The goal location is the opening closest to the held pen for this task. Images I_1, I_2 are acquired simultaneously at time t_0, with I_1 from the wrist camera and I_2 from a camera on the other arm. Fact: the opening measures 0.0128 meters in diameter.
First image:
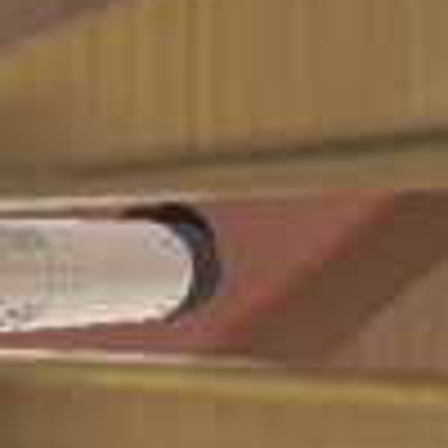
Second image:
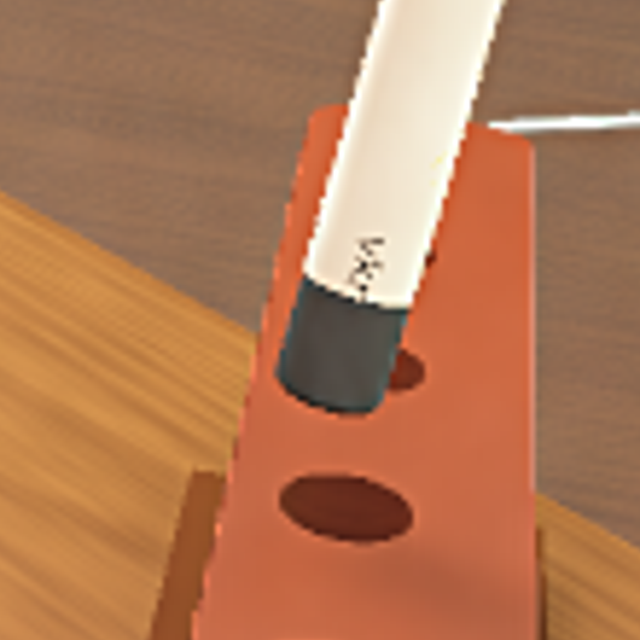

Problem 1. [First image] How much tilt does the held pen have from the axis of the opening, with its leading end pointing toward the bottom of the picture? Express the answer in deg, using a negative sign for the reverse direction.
0
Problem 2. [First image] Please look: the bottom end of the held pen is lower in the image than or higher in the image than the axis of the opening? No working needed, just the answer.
lower
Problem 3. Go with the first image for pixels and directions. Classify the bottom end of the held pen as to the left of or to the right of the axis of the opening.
right
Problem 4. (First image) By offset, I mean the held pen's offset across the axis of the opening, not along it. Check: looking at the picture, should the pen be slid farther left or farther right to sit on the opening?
Farther left
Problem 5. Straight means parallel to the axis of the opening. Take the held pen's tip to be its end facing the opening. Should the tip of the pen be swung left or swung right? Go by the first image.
It should be swung left.
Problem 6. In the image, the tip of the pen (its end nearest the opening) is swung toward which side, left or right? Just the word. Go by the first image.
right
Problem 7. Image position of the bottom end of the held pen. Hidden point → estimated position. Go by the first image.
(177, 269)
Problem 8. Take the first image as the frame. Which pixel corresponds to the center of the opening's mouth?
(160, 253)
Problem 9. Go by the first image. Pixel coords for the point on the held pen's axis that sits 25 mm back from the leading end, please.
(99, 271)
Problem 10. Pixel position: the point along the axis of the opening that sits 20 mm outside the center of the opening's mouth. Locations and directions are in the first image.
(142, 252)
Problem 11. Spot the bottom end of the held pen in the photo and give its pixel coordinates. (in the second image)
(325, 397)
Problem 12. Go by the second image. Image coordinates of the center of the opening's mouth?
(346, 507)
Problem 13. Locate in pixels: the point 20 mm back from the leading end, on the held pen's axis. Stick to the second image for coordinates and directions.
(385, 193)
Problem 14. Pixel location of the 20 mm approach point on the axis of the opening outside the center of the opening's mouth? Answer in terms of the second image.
(374, 313)
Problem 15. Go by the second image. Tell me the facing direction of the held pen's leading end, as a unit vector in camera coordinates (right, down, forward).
[-0.26, 0.96, 0.13]
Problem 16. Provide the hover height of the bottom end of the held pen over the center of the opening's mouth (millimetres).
11
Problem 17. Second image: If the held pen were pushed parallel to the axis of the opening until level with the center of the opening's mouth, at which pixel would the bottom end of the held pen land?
(309, 506)
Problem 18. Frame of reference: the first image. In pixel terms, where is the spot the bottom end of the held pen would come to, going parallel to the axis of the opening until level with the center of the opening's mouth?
(186, 269)
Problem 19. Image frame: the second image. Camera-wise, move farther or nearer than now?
Farther
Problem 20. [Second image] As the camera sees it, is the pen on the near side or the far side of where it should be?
the near side
